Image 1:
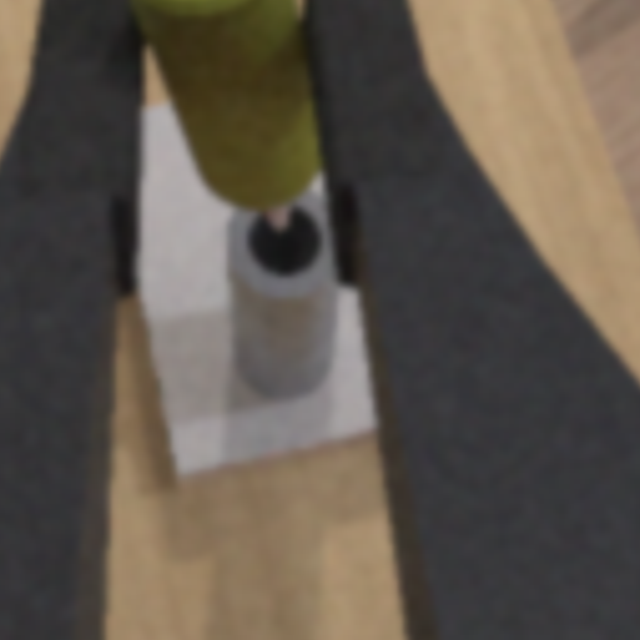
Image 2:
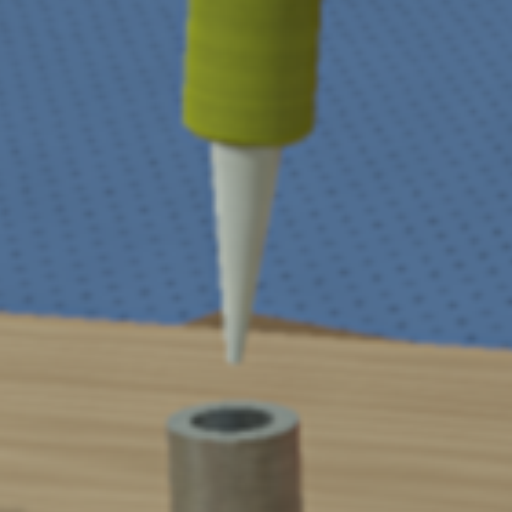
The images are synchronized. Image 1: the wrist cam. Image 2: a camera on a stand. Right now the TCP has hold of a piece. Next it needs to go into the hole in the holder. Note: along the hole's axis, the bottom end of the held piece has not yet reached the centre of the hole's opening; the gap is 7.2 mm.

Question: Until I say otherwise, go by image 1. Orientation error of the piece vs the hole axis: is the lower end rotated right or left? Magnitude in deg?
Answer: 5.2° right
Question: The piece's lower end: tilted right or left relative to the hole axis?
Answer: right
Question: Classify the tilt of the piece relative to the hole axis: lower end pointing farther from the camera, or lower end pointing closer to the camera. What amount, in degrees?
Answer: 3.3° farther
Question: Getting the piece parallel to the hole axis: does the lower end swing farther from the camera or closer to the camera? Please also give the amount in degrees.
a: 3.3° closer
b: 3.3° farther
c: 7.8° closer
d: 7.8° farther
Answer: a
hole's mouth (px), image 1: (284, 239)
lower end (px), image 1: (280, 221)
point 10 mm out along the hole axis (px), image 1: (284, 211)
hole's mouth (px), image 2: (232, 420)
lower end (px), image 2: (234, 361)
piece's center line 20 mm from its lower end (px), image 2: (244, 196)
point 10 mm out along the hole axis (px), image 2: (229, 336)
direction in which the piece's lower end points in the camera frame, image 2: [-0.05, 0.99, 0.12]
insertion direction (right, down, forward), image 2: [0.05, 1.00, 0.07]
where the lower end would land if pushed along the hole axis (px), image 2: (237, 420)
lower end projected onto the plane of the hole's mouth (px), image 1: (280, 241)
